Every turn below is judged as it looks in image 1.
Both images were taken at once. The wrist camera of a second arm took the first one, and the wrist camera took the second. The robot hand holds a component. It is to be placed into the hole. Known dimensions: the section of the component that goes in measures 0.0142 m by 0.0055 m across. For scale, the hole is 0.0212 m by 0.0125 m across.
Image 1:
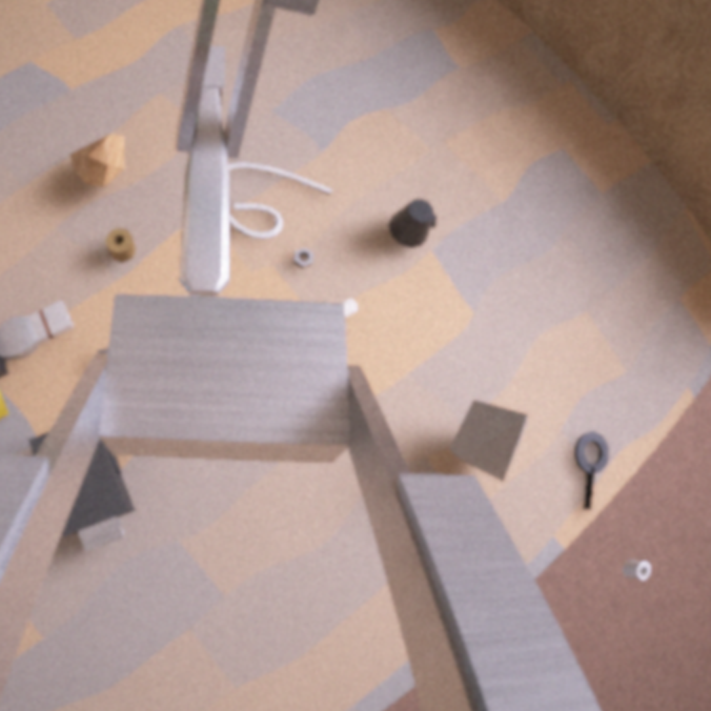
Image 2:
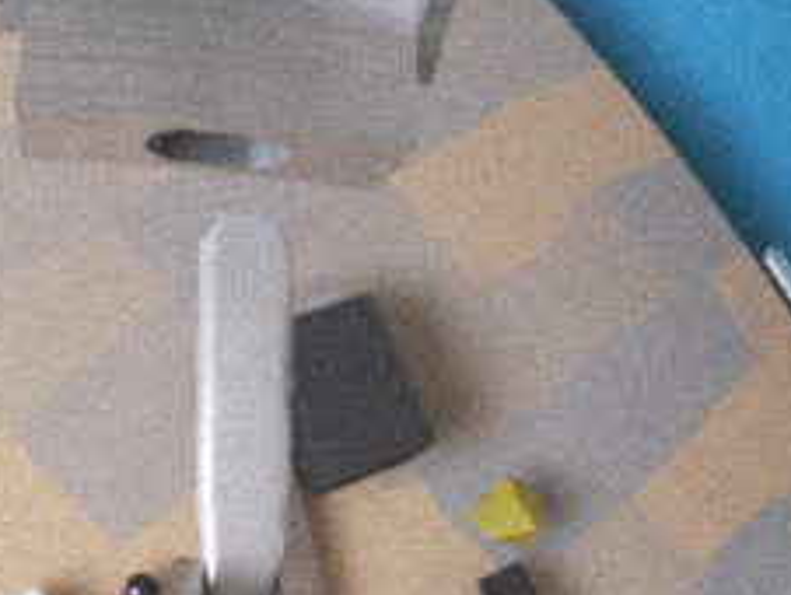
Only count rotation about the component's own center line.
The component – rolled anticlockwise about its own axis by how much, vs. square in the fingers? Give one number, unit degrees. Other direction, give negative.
+10
